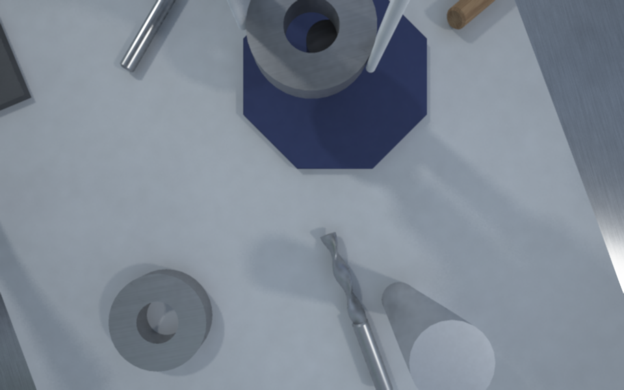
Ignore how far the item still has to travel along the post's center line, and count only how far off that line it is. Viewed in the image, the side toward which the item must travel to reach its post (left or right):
Right
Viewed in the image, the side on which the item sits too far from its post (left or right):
Left
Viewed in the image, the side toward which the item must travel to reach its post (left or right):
Right
